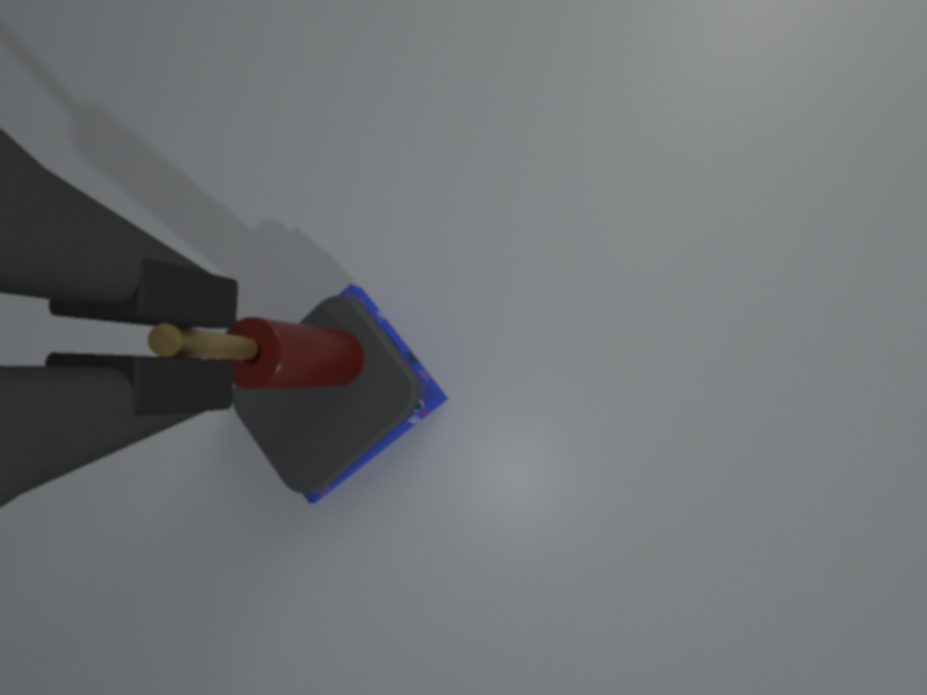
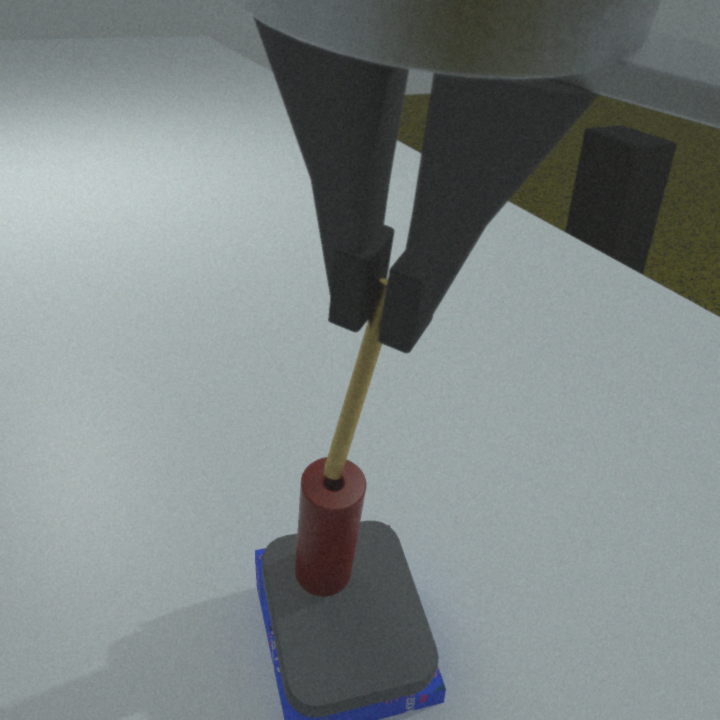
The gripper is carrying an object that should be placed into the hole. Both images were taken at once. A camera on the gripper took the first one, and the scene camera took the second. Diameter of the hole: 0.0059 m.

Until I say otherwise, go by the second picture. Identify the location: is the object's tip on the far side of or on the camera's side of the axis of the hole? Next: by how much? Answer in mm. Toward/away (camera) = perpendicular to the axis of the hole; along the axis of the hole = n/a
1.1 mm to the far side

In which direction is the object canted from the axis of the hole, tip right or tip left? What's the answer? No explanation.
left

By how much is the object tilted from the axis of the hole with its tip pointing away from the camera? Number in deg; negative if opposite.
-20.5

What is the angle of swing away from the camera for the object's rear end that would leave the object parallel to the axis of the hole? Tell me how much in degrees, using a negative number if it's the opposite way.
-20.5
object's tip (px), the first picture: (246, 348)
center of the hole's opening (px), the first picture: (249, 352)
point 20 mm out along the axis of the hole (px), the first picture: (198, 349)
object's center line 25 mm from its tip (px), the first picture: (220, 345)
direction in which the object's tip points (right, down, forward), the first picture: [-0.12, 0.02, 0.99]
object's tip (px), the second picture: (332, 473)
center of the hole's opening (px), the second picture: (333, 482)
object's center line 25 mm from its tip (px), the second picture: (354, 398)
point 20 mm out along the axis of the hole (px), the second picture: (339, 438)
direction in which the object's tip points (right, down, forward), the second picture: [-0.26, 0.88, 0.40]
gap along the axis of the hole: 2.5 mm
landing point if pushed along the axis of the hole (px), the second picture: (331, 478)
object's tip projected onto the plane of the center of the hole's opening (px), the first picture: (252, 348)

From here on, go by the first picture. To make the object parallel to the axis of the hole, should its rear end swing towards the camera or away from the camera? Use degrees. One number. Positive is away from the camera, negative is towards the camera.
+22.2

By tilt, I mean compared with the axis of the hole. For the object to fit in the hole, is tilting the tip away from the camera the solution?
No

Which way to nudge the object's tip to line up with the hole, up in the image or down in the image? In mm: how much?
1.1 mm down

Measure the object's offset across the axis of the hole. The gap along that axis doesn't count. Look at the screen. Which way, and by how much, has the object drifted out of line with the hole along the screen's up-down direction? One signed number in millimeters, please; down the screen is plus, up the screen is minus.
-1.1 mm
